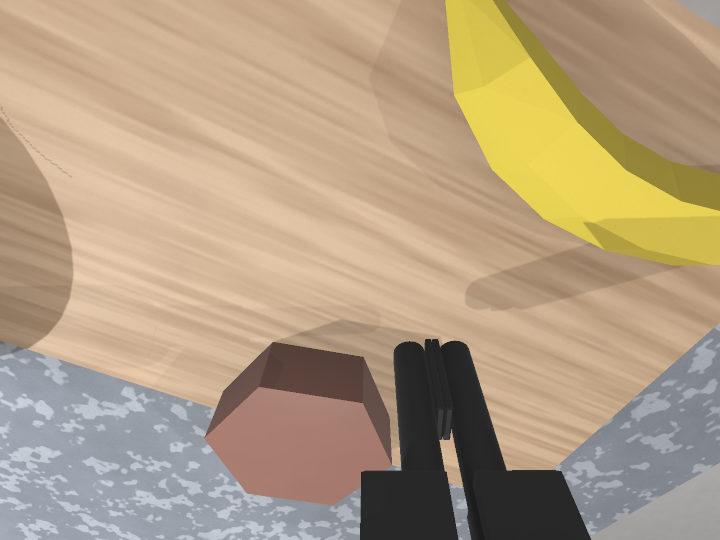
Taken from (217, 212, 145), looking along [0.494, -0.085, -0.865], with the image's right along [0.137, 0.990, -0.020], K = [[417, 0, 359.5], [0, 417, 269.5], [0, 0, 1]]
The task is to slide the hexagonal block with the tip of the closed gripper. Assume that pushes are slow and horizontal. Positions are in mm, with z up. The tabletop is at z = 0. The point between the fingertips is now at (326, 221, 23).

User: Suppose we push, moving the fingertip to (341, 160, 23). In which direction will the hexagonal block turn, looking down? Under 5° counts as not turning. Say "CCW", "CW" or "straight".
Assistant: CCW
